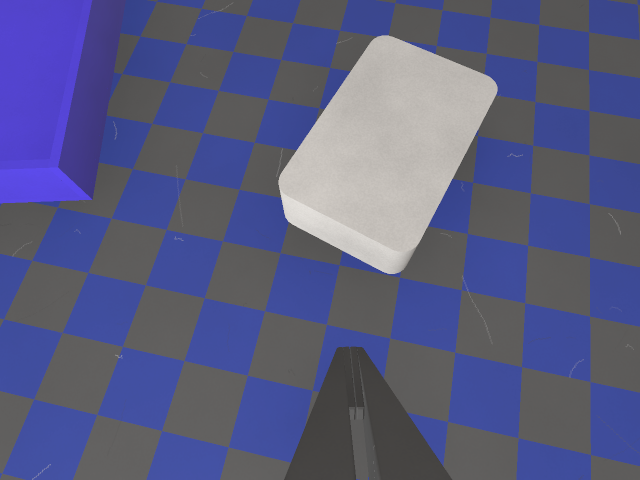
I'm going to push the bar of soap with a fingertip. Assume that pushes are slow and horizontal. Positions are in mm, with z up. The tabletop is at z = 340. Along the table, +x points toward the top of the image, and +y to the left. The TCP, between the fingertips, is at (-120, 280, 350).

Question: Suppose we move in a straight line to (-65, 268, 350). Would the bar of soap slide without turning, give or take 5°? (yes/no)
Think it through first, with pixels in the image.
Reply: The push goes from (349, 351) to (375, 217).
In the image, it goes mostly up.
The center of mass is at (388, 150). Projected to the push's height, it's at (387, 155).
The push's line passes through the center of mass.
Pushing up, through the center of mass, slides it with almost no turn.
Answer: yes
